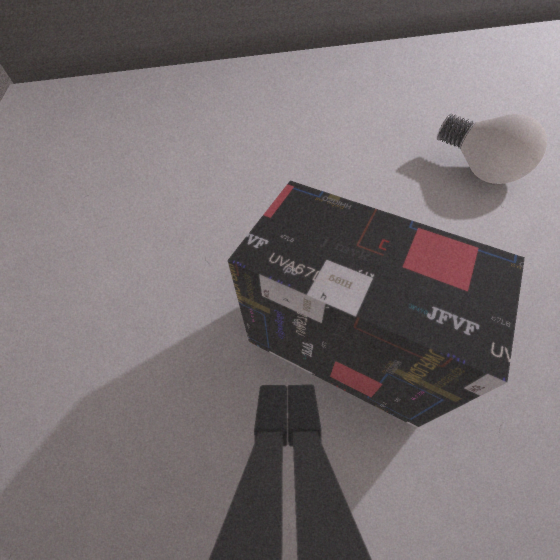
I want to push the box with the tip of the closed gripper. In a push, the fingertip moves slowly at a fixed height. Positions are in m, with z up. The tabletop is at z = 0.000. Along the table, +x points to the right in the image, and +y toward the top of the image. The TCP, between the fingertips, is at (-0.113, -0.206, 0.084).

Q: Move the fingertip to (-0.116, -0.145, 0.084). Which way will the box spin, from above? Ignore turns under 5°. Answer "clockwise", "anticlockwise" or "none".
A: clockwise

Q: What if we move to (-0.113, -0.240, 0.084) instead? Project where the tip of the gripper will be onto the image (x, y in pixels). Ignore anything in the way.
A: (288, 502)

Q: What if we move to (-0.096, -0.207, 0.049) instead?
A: (323, 414)

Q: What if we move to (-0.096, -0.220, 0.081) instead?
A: (332, 433)

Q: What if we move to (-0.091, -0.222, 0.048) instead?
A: (336, 451)

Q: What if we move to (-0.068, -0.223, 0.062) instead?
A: (398, 449)

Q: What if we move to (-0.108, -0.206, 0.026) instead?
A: (296, 421)

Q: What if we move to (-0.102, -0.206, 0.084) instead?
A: (315, 392)

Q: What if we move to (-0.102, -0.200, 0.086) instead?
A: (315, 374)
